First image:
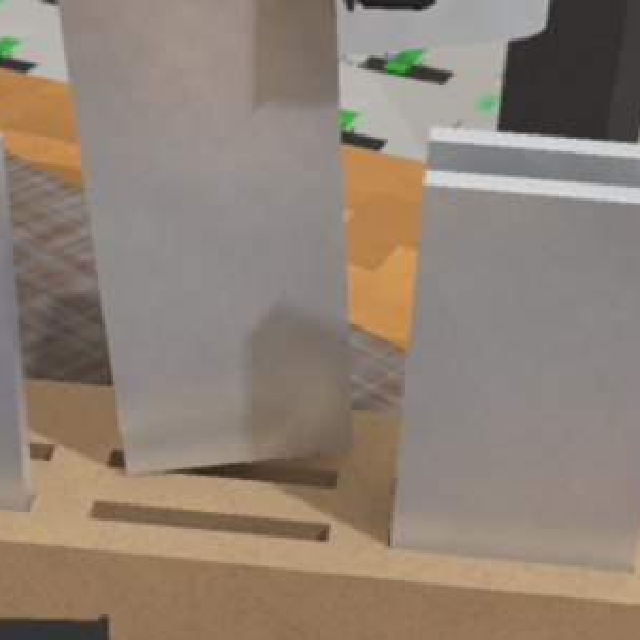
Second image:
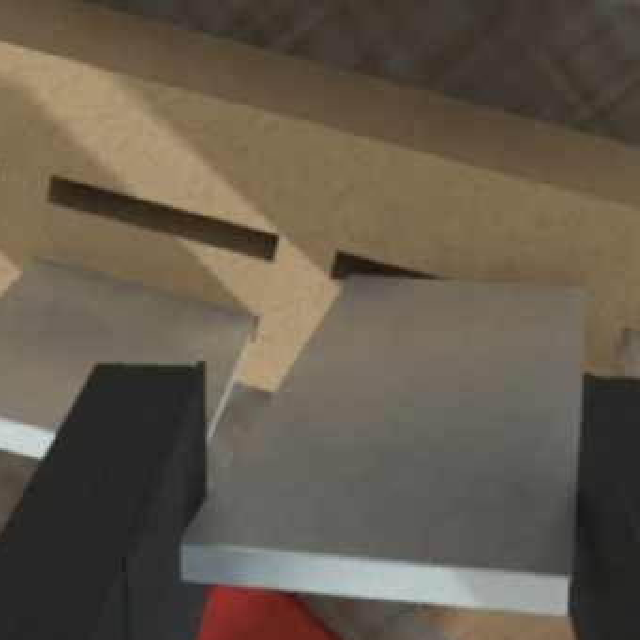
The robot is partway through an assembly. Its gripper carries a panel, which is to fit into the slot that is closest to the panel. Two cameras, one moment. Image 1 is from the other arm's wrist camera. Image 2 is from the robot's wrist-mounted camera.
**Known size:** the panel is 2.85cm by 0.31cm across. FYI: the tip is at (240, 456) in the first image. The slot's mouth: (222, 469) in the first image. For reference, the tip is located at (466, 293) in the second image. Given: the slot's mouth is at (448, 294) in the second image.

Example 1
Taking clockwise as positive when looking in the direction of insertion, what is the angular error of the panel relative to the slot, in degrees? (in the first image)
-13°
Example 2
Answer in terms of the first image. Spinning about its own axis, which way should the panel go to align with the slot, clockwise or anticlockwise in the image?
It should go clockwise.
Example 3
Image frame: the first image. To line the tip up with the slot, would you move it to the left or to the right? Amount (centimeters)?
Left, 0.21 cm
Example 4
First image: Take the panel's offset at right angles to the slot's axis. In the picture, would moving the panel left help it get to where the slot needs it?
Yes
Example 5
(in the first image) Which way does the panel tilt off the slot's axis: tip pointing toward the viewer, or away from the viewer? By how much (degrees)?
Toward, 1 deg
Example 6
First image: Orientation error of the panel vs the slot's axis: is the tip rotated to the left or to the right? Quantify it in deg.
Right, 5 deg
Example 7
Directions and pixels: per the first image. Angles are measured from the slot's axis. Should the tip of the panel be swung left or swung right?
It should be swung left.
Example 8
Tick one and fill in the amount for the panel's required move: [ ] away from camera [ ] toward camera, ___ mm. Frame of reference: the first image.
Toward camera, 0.8 mm
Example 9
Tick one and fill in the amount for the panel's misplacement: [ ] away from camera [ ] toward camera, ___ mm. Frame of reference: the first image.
Away from camera, 0.8 mm
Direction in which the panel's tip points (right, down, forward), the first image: [0.05, 0.80, 0.60]
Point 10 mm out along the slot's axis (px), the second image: (446, 319)
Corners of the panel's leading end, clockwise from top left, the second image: (350, 274), (586, 288), (585, 313), (349, 298)
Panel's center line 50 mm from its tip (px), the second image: (417, 439)
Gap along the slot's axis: 0.14 cm
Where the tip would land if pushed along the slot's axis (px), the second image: (466, 290)
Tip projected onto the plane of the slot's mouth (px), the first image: (239, 465)
